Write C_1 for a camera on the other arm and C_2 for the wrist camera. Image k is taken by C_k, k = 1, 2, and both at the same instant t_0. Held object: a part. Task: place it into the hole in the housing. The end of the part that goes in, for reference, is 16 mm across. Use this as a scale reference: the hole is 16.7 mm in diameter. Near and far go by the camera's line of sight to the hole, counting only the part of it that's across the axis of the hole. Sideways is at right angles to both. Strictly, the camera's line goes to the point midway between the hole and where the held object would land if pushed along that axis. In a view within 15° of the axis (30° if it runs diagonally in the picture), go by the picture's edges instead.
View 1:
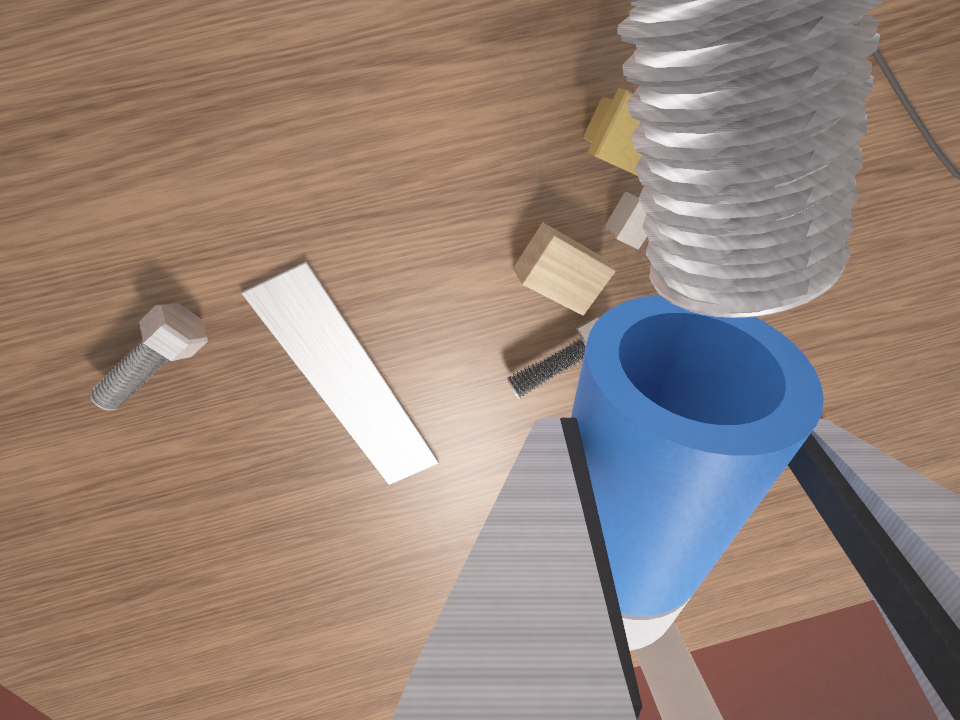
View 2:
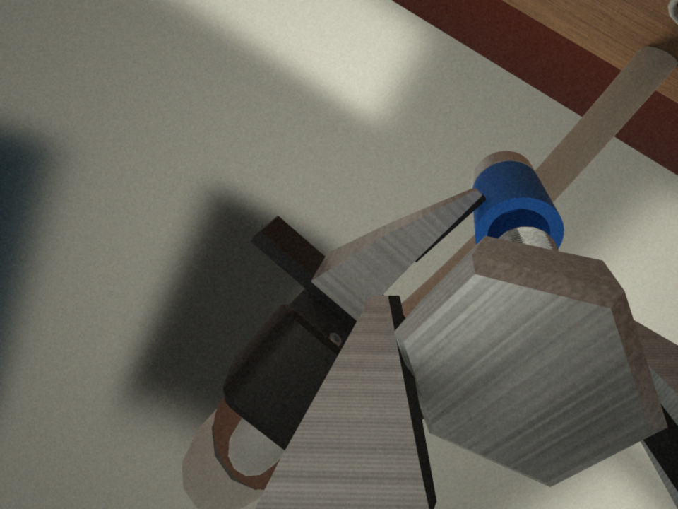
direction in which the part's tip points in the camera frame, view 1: [0.30, 0.73, 0.61]
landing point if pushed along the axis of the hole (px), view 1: [700, 361]
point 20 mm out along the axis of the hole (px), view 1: [778, 178]
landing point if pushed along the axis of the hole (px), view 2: [518, 235]
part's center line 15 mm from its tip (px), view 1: [740, 91]
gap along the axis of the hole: 11.7 mm
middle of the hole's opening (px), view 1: [699, 362]
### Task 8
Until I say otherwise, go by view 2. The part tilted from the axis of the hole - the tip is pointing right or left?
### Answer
right
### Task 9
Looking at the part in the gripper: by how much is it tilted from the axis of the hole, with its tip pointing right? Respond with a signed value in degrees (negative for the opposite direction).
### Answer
4
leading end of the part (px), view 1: [740, 266]
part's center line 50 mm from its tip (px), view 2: [516, 325]
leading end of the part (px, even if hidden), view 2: [524, 254]
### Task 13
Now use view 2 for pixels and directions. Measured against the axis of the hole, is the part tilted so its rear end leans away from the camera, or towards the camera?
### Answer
towards
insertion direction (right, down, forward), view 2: [0.27, -0.48, 0.83]
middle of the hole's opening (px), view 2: [517, 235]
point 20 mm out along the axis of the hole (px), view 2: [528, 271]
